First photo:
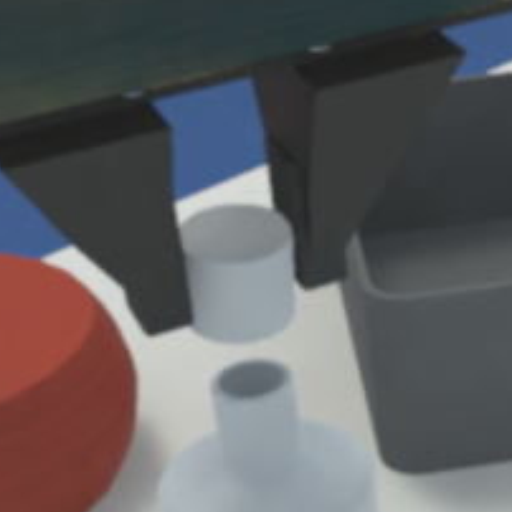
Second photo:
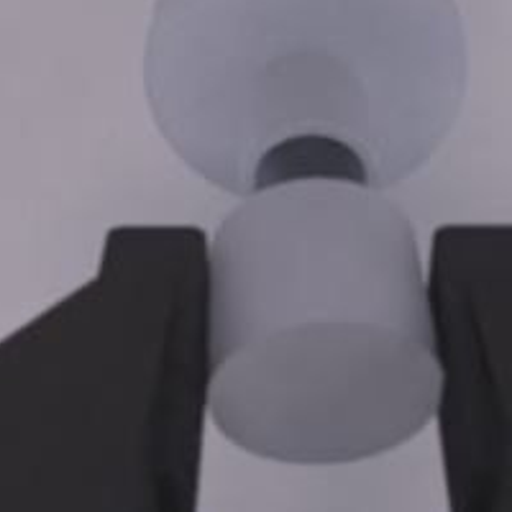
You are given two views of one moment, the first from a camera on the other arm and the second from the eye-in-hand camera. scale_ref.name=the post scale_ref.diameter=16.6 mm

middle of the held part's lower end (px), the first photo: (239, 313)
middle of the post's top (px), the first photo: (251, 379)
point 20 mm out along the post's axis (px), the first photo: (238, 292)
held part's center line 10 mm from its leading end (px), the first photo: (236, 270)
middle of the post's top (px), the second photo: (310, 182)
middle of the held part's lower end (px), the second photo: (313, 253)
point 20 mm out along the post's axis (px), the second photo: (315, 297)
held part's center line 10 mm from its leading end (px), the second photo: (319, 327)
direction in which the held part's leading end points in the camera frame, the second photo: [-0.06, -0.66, 0.75]
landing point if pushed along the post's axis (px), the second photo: (309, 173)
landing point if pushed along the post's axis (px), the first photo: (249, 376)

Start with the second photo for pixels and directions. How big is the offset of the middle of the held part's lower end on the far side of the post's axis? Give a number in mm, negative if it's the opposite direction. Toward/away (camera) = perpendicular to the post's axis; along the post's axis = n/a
-1

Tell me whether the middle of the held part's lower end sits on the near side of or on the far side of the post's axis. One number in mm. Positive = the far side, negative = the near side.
-1

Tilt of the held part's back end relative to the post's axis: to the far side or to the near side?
far side

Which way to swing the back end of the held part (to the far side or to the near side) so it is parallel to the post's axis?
near side
